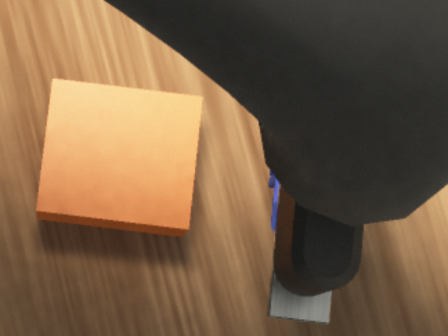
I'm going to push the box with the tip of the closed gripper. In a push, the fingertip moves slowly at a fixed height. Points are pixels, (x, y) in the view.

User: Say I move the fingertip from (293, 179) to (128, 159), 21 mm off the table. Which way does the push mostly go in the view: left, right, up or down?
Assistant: left

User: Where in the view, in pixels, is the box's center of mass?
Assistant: (118, 159)

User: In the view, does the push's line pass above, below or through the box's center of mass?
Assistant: Through it

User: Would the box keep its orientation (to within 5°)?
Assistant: Yes
